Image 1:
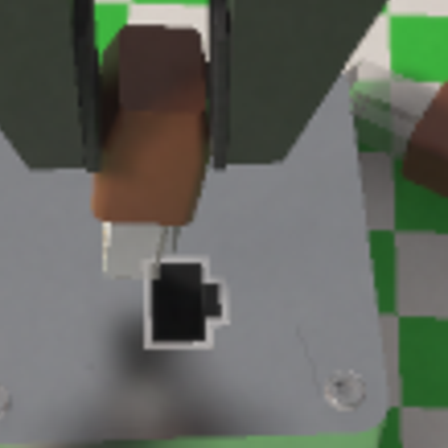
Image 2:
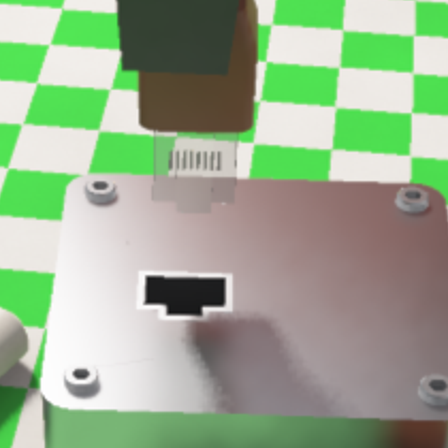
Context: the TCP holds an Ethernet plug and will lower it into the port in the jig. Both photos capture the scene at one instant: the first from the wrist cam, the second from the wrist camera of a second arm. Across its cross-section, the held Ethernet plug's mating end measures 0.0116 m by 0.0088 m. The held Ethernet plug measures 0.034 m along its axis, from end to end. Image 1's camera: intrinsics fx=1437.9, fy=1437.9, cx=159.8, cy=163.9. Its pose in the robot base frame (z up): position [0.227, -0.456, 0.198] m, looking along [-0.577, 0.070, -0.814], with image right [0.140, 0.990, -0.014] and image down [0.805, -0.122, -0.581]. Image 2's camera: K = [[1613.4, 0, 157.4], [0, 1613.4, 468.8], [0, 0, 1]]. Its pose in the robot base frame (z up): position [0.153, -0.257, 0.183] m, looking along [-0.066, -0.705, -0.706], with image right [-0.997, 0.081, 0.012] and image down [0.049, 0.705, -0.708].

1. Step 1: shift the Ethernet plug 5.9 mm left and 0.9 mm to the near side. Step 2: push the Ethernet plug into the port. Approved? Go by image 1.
No. That move goes the wrong way. Tilt the Ethernet plug's top 8° left, pivoting on its tip. Move the Ethernet plug 5.9 mm right and 0.9 mm to the near side. Then slide it straight in.
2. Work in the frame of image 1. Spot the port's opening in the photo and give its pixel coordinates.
(177, 302)
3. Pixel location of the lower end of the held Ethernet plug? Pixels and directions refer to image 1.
(128, 239)
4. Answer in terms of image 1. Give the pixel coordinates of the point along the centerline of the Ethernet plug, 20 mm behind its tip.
(147, 145)
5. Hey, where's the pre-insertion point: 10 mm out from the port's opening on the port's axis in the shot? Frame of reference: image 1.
(177, 262)
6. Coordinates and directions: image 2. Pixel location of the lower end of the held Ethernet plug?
(194, 187)
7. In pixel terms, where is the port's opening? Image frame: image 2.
(184, 291)
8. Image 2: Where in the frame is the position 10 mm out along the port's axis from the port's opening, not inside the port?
(186, 236)
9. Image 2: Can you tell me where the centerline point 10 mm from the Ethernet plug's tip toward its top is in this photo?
(195, 134)
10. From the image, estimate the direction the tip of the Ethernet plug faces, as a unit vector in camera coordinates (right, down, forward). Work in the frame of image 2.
[0.00, 0.61, 0.79]
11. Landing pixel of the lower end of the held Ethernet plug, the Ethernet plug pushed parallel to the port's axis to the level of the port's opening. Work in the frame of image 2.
(191, 266)
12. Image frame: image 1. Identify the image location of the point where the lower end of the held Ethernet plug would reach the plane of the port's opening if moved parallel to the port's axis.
(132, 298)
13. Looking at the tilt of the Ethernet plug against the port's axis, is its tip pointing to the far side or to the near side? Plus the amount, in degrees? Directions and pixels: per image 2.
8° to the far side
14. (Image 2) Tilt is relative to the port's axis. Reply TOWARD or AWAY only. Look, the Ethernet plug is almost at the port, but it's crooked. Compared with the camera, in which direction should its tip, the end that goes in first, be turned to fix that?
TOWARD
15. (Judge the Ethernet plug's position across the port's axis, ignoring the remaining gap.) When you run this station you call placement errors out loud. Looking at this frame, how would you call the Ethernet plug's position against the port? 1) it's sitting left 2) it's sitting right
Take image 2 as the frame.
2
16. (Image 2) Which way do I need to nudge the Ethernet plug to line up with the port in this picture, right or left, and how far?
Left, 0.8 mm
